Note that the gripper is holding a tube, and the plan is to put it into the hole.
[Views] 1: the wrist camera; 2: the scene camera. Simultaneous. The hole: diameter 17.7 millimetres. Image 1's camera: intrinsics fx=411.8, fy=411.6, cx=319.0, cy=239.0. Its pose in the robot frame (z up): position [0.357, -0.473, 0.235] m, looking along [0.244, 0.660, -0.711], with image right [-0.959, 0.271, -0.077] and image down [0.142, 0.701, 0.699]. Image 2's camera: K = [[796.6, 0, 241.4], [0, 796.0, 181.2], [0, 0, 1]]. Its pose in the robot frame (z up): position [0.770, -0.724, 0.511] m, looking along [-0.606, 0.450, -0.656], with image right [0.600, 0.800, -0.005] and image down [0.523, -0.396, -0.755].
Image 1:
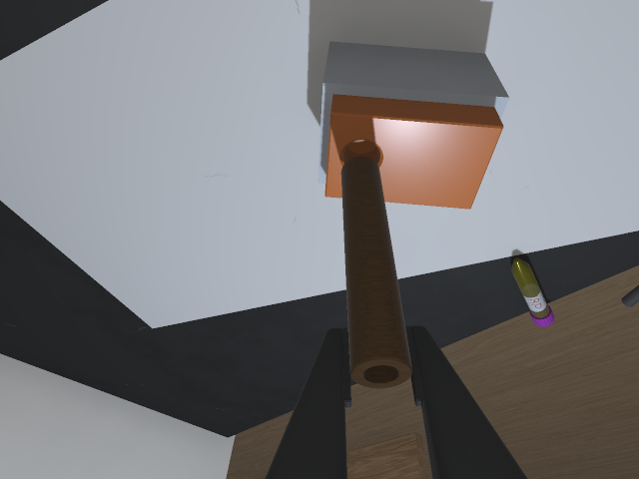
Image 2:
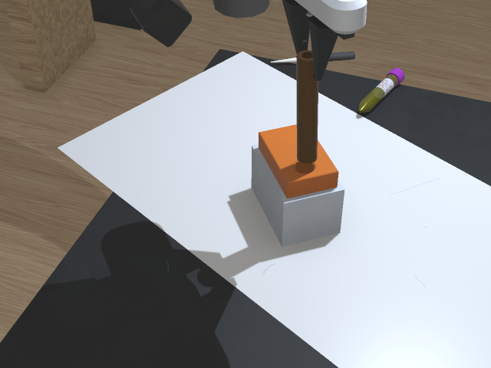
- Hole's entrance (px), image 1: (361, 158)
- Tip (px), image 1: (360, 172)
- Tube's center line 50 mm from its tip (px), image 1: (368, 251)
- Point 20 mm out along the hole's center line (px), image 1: (361, 183)
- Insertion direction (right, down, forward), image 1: [0.08, -0.70, 0.71]
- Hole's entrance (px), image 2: (304, 166)
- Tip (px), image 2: (306, 157)
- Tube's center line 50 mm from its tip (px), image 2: (307, 108)
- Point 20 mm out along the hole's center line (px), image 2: (305, 147)
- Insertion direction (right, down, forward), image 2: [0.00, 0.75, 0.66]
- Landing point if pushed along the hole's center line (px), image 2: (306, 165)
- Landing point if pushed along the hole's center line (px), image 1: (360, 161)
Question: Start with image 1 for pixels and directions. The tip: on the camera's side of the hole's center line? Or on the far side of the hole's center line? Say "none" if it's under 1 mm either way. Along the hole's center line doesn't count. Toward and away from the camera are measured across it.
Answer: Far side
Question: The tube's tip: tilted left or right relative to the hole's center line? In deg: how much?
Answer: Left, 4 deg
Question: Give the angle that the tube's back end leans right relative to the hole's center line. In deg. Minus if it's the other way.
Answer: 4
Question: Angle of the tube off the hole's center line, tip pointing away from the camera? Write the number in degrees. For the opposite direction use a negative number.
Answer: 1
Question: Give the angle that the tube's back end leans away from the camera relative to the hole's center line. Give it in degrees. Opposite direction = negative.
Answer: -1
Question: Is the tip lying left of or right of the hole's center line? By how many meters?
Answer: Left, 0.0004 m
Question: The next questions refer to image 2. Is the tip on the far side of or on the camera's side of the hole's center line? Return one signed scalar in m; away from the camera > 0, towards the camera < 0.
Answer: 0.0006
